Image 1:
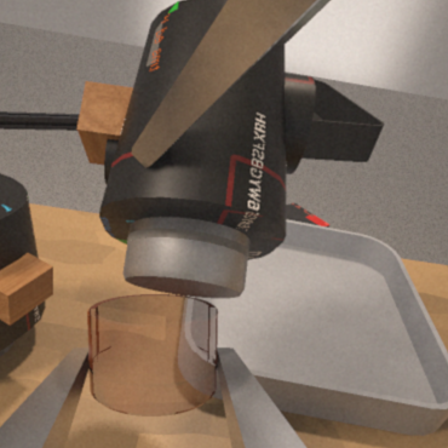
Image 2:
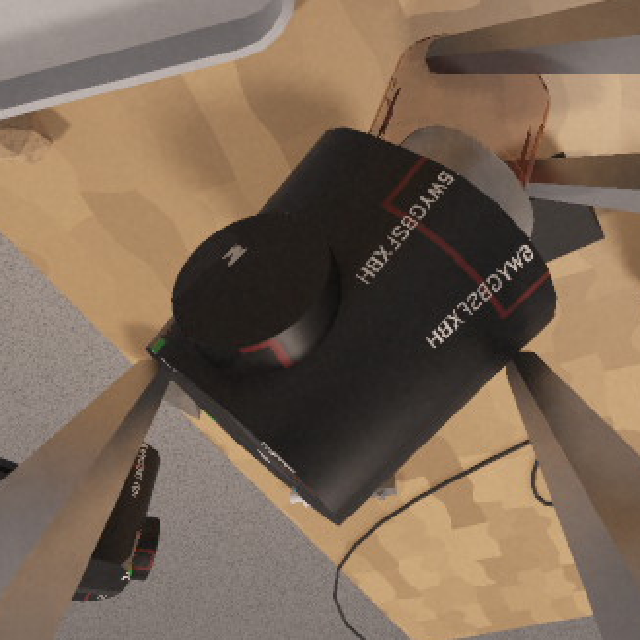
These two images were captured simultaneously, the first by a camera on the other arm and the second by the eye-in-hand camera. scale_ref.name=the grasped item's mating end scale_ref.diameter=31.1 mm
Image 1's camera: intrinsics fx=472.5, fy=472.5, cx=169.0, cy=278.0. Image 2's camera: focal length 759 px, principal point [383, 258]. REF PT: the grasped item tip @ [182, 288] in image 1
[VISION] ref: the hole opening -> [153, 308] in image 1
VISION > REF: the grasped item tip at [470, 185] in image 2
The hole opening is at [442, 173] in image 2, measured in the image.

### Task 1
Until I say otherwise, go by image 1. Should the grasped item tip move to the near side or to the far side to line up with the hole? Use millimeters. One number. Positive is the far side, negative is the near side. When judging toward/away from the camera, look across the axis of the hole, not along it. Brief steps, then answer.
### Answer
Image 1: leading end at [182, 288], hole at [153, 308]
Image 2: leading end at [470, 185], hole at [442, 173]
Let g be the gap along the axis, d the offset away from image 1's camera, and s the offset to the right in image 1
s ≈ 7.9 mm
In image 1 it looks 5.0 mm out along the axis: 0.97 g + 0.25 d - 0.01 s = 5.0
In image 2 it looks 6.0 mm across the axis (right is positive): -0.89 d - 0.45 s = 6.0
Solving: g = 8.0 mm, d = -10.7 mm
Answer: 10.7

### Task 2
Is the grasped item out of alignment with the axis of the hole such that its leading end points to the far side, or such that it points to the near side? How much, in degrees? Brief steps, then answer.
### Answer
If it were straight, the grasped item would be seen about 78° from end-on
It's seen about 98° from end-on
Its tail end leans 98 - 78 = 20° to the far side, so its leading end points to the near side
Answer: near side, 20 degrees

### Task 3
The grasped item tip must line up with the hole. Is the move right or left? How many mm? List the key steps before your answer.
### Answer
Leading end at [182, 288], hole at [153, 308]
Gap along the axis ≈ 8.1 mm
Pushed straight in, it lands at [182, 318]
Its miss has a component of 29.2 px right
Scale that way ≈ 3.72 px/mm
Offset = 29.2 / 3.72 = 7.8 mm
Answer: left, 7.8 mm

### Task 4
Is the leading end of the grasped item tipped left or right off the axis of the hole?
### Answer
left
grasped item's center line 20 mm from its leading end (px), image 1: [192, 212]
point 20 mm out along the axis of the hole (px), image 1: [152, 236]
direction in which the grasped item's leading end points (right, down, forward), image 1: [-0.14, 0.98, -0.16]
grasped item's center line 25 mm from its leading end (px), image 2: [389, 273]
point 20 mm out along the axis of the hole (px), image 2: [415, 251]
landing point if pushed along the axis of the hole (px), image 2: [481, 153]

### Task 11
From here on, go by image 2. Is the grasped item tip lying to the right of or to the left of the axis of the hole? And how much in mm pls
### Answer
right, 6.3 mm

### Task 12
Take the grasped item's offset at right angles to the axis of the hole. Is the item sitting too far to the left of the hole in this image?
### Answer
No
